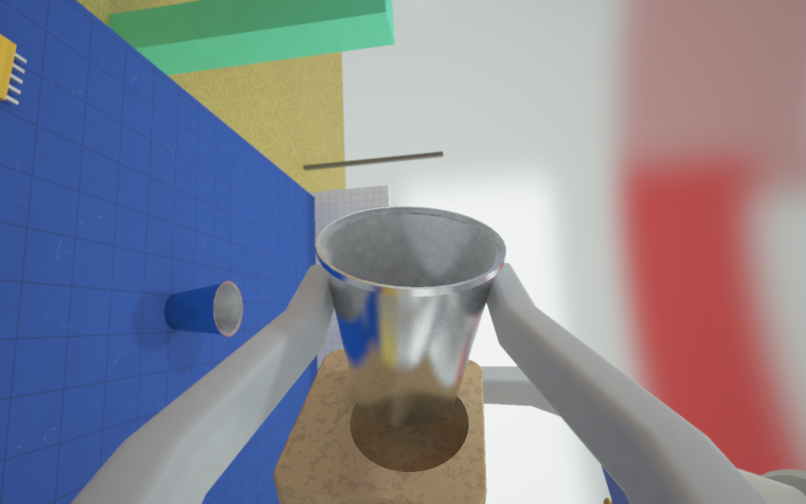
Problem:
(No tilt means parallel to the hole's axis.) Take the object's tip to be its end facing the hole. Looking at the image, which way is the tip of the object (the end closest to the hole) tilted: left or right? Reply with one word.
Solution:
left

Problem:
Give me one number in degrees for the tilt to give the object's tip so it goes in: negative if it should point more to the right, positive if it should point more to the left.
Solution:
-3°

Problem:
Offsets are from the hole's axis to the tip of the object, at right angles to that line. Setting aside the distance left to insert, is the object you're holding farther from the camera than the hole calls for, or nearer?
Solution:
Farther

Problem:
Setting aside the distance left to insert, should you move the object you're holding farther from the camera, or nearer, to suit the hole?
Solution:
Nearer

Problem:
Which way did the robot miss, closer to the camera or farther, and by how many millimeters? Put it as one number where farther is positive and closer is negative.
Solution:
+12.7 mm

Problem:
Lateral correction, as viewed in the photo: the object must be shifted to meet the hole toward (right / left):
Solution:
Right

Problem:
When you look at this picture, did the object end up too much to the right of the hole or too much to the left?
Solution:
left

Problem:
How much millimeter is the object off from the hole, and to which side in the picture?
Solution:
1.0 mm to the left
